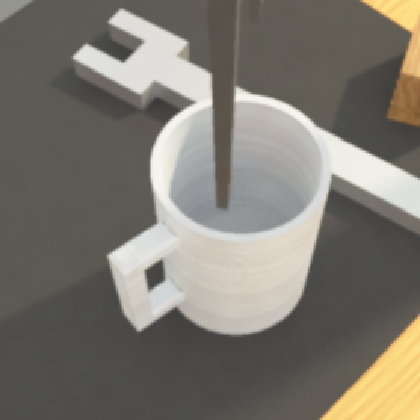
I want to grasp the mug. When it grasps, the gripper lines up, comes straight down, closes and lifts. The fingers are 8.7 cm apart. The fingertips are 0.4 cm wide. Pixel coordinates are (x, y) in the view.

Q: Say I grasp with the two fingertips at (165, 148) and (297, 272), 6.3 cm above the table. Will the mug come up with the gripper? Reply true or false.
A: true
